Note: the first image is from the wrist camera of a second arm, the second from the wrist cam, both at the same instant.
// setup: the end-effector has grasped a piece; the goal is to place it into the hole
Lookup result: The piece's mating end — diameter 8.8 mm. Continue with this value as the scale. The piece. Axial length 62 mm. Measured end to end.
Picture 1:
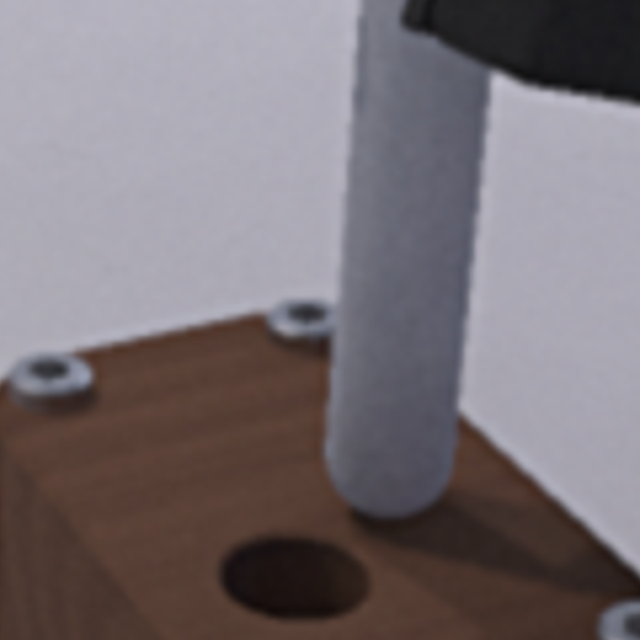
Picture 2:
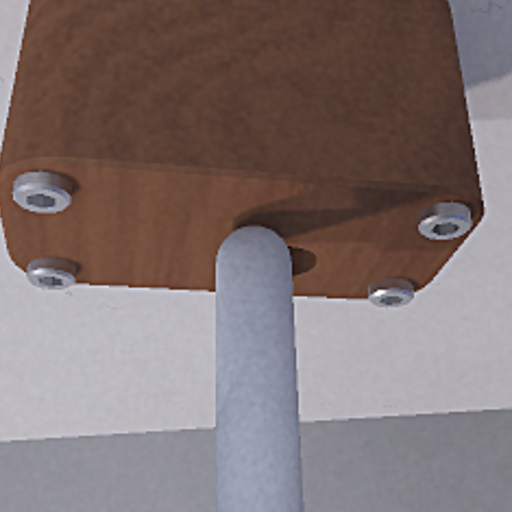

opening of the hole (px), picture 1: [296, 574]
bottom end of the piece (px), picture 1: [385, 506]
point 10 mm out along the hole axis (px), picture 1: [303, 446]
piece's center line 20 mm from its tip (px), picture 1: [407, 252]
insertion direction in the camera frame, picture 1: [-0.02, 0.90, 0.45]
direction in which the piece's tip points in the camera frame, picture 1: [-0.03, 0.89, 0.46]
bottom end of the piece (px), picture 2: [253, 230]
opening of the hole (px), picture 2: [278, 264]
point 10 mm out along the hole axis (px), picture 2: [279, 339]
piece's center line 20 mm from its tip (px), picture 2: [256, 399]
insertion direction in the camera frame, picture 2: [-0.01, -0.84, 0.55]
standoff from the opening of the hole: 0.0002 m
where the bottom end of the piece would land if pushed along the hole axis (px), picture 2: [253, 228]
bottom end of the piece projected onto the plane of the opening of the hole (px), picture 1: [384, 508]

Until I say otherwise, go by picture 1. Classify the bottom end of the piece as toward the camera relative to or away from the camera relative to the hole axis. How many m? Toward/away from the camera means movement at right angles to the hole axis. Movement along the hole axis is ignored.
0.0090 m away

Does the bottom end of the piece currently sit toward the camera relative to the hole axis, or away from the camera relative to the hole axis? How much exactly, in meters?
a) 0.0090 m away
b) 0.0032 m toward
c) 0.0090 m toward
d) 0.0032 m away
a

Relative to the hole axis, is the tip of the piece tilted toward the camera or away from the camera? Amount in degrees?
1 degree away

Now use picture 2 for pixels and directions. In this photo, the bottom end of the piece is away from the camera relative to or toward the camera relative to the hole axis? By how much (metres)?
0.0102 m toward

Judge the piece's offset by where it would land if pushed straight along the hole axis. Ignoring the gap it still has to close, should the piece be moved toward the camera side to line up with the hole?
No
